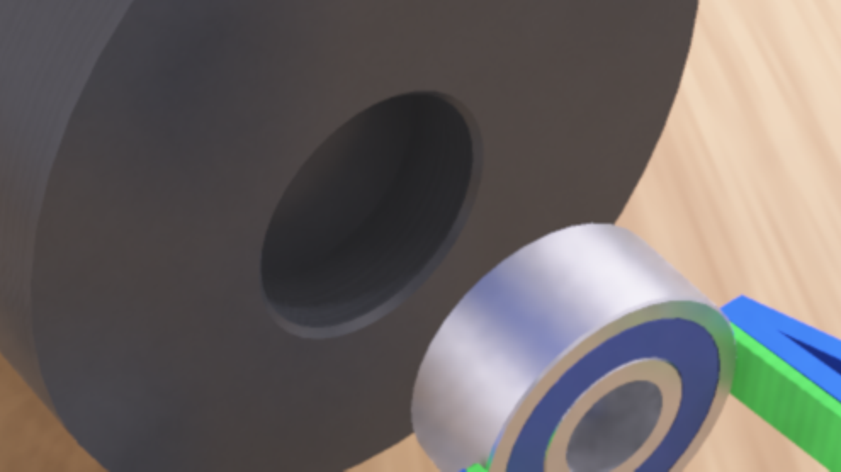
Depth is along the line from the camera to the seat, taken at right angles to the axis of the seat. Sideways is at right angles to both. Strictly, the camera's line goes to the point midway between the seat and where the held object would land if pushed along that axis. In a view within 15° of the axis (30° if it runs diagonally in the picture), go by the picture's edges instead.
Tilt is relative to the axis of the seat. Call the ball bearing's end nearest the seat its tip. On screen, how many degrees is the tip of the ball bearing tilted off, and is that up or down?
5°, up
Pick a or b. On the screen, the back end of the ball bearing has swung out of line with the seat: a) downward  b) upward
a
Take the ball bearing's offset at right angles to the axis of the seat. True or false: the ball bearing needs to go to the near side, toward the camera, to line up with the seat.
False
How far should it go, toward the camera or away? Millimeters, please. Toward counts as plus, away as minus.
-6.1 mm
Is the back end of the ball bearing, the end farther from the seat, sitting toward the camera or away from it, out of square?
Toward the camera
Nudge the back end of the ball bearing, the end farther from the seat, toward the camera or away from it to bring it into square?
Away from it
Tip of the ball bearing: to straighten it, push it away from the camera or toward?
Toward
